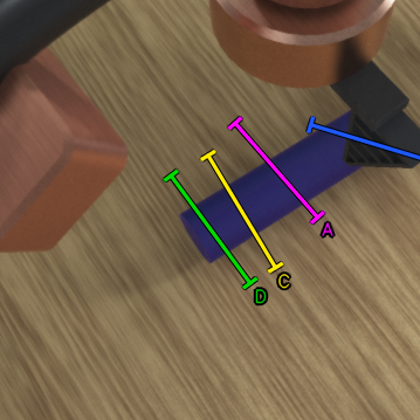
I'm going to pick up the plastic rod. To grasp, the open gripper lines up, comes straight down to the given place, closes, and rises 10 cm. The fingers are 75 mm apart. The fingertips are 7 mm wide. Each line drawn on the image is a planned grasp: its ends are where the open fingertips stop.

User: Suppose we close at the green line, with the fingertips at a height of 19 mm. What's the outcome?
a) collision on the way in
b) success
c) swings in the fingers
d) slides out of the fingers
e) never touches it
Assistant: b
